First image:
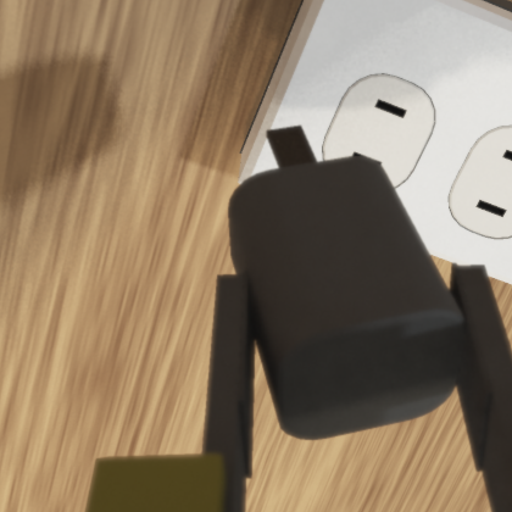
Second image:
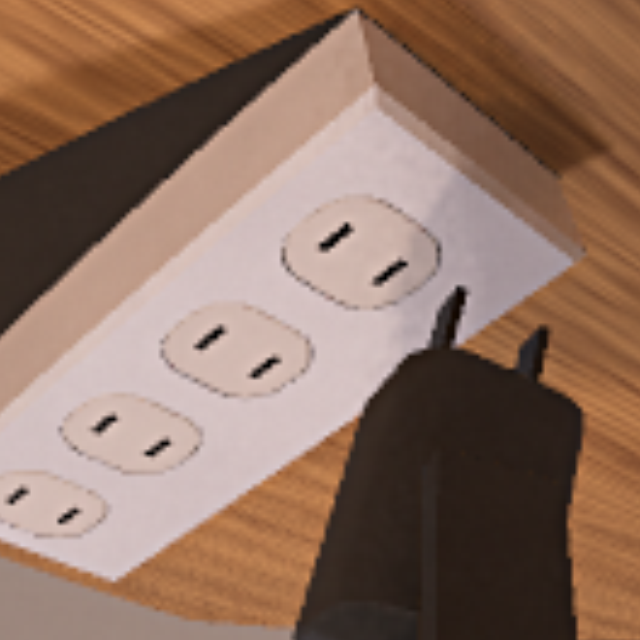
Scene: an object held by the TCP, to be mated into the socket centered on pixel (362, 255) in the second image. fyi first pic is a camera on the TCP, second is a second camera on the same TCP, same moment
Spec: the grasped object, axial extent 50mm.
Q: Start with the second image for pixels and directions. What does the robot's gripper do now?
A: Swing the object's rear end 24° to the right, pivoting on its tip. Roll it 25° clockwise, as seen from its rear end. Move the object 16.8 mm to the left and 13.1 mm away from the viewer. Then push it straight in.
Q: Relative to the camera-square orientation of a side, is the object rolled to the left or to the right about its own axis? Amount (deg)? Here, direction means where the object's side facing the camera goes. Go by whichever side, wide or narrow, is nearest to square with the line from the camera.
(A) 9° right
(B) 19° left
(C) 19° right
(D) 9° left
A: C
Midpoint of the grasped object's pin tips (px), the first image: [283, 157]
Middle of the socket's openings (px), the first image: [378, 135]
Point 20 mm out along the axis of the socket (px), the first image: [389, 167]
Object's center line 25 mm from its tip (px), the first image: [321, 253]
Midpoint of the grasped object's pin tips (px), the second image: [495, 316]
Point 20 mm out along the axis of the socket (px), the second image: [381, 349]
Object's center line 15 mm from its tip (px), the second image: [473, 407]
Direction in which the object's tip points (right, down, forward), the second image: [0.22, -0.74, 0.63]
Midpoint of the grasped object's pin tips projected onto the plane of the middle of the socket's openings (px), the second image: [451, 172]
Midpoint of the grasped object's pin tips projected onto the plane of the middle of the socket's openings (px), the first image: [283, 109]
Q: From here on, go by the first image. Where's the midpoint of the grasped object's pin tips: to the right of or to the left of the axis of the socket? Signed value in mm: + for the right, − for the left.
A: -19.1
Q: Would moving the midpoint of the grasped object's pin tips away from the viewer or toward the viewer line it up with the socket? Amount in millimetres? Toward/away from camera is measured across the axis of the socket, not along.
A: 9.5 mm away
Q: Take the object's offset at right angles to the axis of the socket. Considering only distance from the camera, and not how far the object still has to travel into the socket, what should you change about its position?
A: Move it farther from the camera
